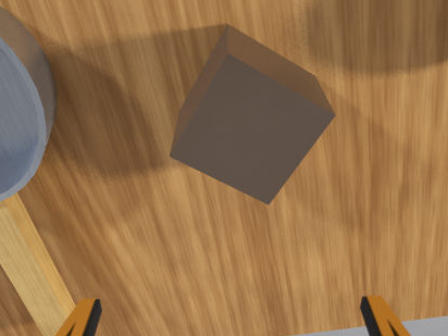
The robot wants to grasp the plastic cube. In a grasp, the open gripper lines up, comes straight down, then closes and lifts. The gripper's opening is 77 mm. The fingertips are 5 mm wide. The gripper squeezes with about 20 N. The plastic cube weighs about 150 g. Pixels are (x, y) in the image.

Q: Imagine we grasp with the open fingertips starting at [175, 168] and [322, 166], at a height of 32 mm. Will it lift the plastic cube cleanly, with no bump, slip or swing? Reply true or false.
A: false
